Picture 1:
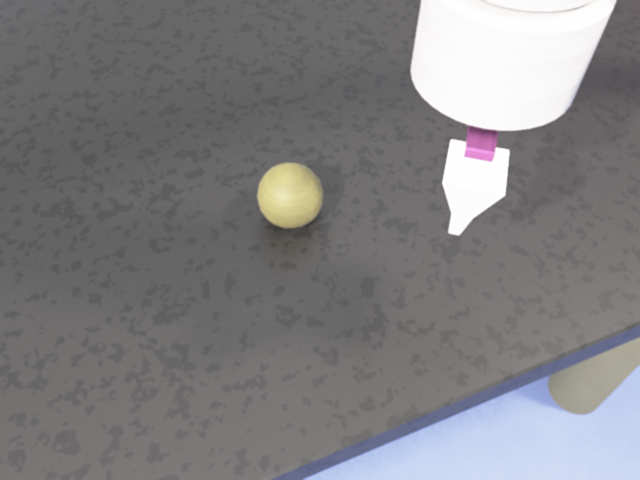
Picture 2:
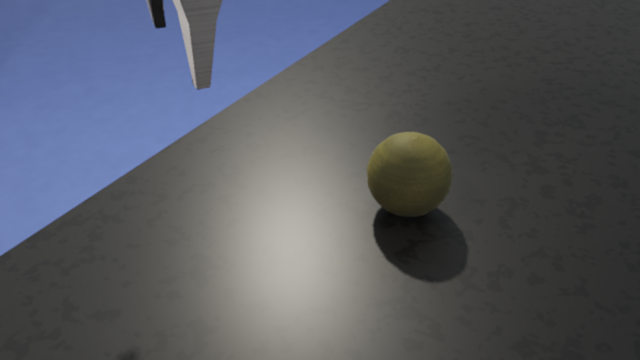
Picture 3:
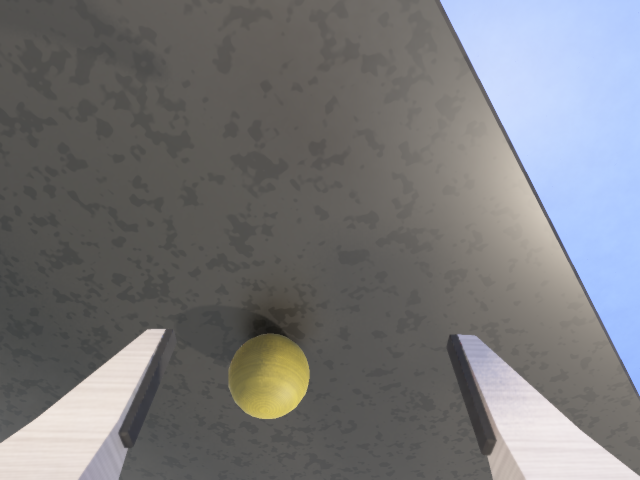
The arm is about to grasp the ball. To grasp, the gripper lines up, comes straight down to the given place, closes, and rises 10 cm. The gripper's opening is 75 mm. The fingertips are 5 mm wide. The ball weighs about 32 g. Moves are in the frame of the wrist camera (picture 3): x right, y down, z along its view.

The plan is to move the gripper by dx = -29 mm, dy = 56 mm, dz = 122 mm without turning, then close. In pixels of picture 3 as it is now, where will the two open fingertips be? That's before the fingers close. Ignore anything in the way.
[200, 382] and [330, 385]

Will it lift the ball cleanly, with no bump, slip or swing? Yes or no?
Yes
